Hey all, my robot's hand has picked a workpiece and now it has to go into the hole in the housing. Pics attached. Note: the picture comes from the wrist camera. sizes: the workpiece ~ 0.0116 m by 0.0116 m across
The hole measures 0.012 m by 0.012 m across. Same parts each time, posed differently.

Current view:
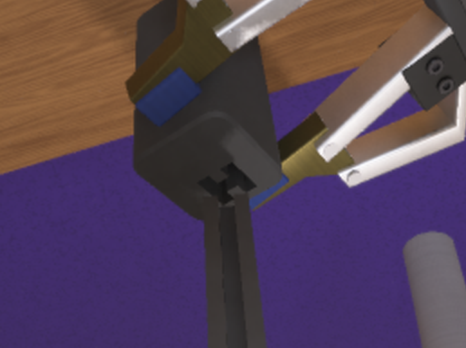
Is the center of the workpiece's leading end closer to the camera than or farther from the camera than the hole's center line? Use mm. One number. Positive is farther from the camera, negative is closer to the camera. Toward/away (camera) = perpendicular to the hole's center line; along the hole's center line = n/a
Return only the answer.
-1.2
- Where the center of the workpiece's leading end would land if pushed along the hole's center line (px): x=224, y=181
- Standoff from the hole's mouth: 11.1 mm

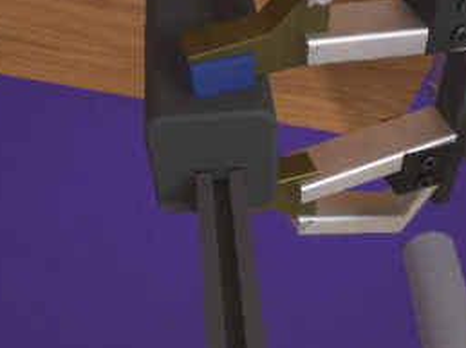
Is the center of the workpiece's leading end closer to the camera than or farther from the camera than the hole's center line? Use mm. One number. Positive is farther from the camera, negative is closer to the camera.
0.0
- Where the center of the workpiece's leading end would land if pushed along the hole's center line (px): x=221, y=186
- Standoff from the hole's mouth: 0.1 mm

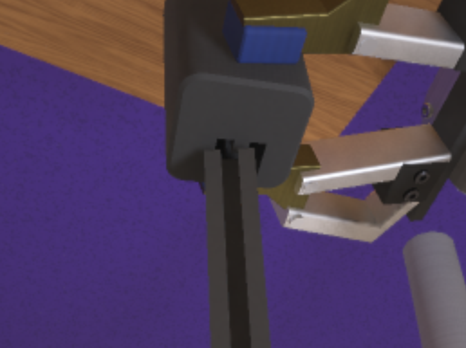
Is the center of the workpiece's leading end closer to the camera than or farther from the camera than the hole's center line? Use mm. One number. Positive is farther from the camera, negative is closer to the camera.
0.0
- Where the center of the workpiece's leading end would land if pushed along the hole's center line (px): x=229, y=160
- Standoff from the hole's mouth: 1.1 mm

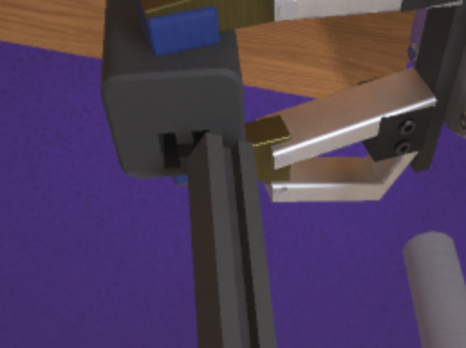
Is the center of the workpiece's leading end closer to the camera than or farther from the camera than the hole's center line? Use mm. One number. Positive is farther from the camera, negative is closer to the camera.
-4.0
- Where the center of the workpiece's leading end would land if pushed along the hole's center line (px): x=217, y=136
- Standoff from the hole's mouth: 4.7 mm

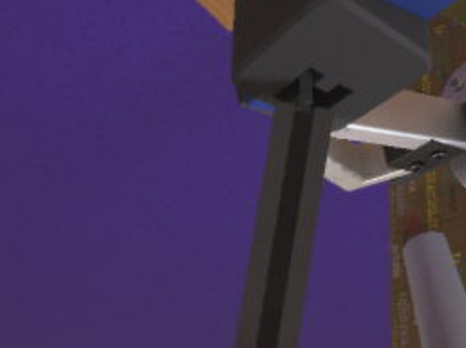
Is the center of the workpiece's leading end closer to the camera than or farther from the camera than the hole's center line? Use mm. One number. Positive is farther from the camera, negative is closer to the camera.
-0.4
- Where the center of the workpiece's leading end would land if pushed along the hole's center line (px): x=304, y=93
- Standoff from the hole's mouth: 5.3 mm

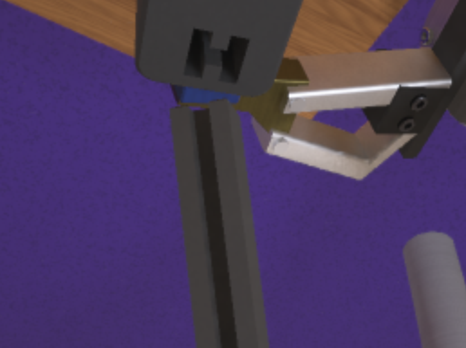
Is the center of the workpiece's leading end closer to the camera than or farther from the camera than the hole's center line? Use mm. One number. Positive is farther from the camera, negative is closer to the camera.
1.9
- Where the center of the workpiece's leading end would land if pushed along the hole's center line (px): x=202, y=65
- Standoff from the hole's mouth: 15.0 mm

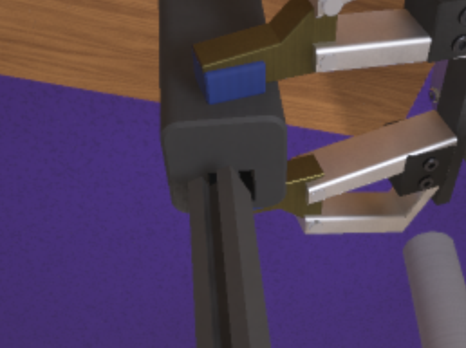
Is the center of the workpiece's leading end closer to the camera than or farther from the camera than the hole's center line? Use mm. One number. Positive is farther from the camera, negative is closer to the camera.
-5.8
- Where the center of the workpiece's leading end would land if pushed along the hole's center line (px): x=218, y=173
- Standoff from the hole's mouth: 4.9 mm

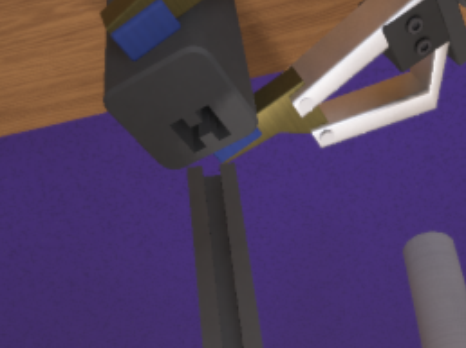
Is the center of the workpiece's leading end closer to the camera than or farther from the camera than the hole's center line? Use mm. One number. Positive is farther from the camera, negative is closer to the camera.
0.1
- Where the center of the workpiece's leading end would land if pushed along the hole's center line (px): x=206, y=129
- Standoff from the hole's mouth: 19.2 mm
